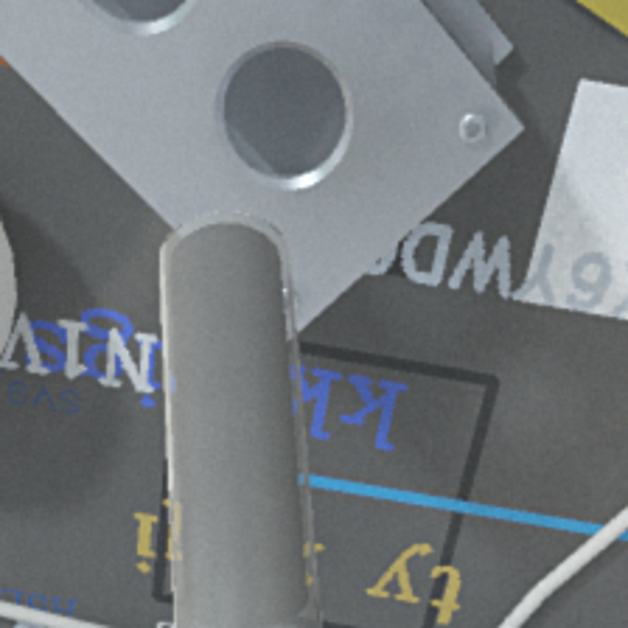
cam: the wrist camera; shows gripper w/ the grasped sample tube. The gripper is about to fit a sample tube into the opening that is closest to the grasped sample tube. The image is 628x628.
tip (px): [224, 254]
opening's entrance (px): [283, 117]
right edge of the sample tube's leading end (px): [281, 260]
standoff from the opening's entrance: 31 mm
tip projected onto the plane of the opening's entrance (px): [248, 177]
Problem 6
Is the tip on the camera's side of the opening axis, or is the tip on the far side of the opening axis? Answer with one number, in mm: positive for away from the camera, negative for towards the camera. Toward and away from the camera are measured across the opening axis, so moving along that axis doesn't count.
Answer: +10
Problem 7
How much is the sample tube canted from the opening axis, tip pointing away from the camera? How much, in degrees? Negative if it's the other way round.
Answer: -24.3
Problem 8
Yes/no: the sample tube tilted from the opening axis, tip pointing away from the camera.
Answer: no
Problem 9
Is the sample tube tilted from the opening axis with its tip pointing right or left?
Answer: left
